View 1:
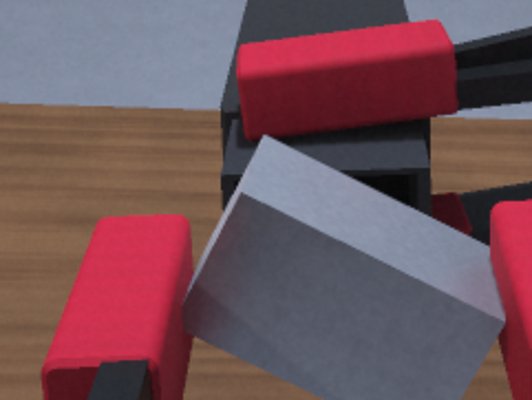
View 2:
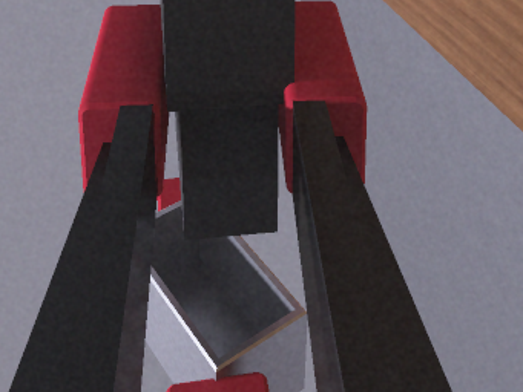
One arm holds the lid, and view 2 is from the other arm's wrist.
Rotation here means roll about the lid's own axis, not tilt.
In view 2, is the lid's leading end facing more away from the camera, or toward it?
toward
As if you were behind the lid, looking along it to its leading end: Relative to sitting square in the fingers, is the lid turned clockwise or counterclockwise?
clockwise
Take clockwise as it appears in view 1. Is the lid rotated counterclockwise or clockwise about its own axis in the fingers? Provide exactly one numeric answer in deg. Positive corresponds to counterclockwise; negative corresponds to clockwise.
-28
